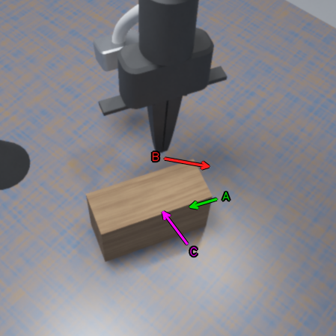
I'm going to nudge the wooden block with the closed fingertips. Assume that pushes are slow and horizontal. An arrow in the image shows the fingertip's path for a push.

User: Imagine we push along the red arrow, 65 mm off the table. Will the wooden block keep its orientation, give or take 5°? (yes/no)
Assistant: no
